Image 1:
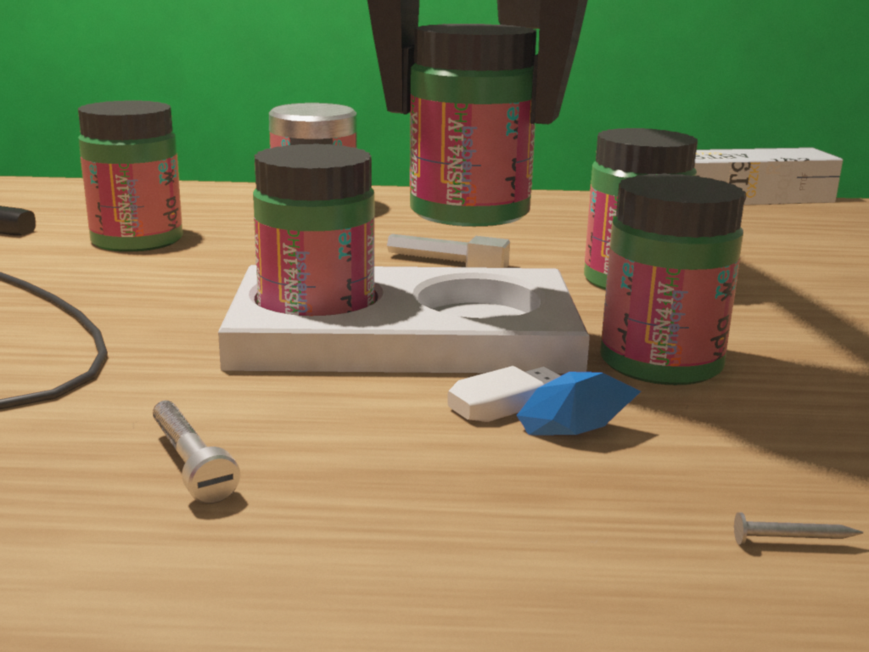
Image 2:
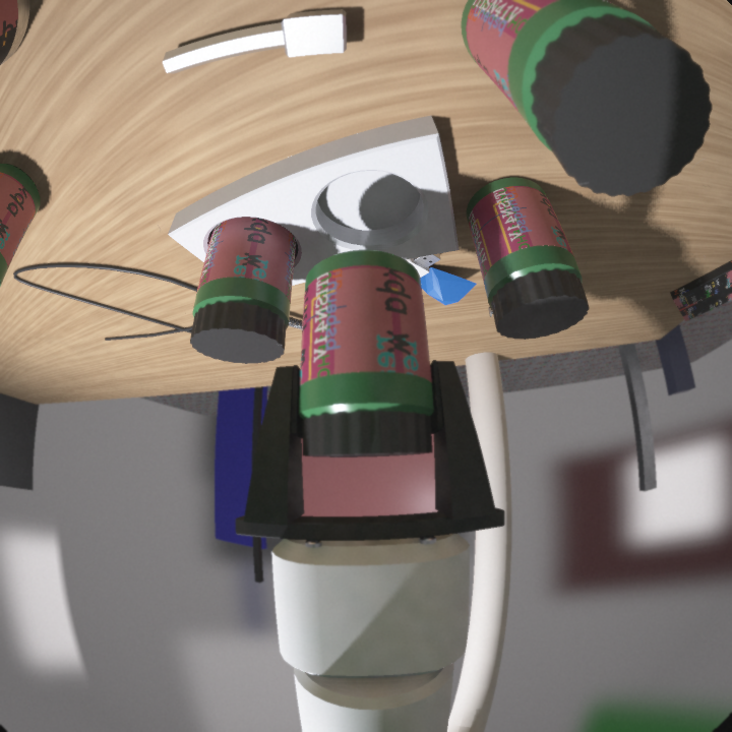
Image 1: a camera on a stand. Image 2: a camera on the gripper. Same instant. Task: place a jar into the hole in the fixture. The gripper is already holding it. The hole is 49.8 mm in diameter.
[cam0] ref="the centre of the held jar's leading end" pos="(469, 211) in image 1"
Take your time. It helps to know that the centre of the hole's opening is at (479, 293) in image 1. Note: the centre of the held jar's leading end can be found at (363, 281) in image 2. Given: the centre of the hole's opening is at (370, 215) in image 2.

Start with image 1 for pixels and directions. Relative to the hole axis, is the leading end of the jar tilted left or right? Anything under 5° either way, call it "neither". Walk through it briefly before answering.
Leading end at (469, 211)
50 mm back along its center line: (474, 80)
If it were straight, that would be at (474, 80)
The difference has a component of 0.7 px left
At about 2.7 px/mm, that's 0.7 / 2.7 = 0.3 mm
Its back end leans asin(0.3 / 50) = 0° that way
=> neither
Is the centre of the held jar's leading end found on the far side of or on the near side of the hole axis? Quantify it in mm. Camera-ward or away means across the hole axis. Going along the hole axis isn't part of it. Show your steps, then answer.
Image 1: leading end at (469, 211), hole at (479, 293)
Image 2: leading end at (363, 281), hole at (370, 215)
Let g be the gap along the axis, d the offset away from image 1's camera, and s the offset to the right in image 1
s ≈ -5.0 mm
In image 1 it looks 31.8 mm out along the axis: 0.94 g + 0.34 d = 31.8
In image 2 it looks 27.0 mm out along the axis: 0.71 g - 0.69 d - 0.14 s = 27.0
Solving: g = 34.7 mm, d = -2.4 mm
=> near side, 2.4 mm
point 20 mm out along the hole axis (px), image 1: (481, 246)
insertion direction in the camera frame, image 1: [-0.02, 0.93, 0.37]
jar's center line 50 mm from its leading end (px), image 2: (366, 403)
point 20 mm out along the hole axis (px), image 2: (372, 248)
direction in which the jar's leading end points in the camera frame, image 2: [-0.02, -0.95, 0.32]
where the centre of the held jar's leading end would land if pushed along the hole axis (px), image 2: (360, 220)
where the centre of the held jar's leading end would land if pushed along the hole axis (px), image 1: (466, 295)
